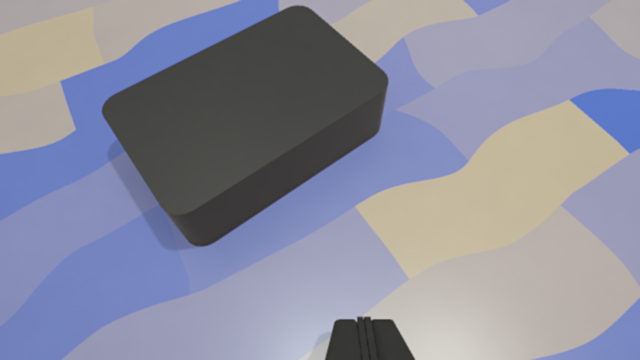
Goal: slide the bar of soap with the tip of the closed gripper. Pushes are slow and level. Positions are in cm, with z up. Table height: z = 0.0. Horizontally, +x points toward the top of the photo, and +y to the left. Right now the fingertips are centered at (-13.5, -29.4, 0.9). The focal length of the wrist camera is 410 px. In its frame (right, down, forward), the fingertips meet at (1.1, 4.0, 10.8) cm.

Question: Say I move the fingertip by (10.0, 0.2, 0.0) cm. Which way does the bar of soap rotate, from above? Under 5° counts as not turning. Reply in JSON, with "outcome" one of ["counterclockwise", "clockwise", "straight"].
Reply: {"outcome": "counterclockwise"}

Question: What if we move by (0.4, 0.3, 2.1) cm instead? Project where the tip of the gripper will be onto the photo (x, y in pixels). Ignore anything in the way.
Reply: (358, 298)
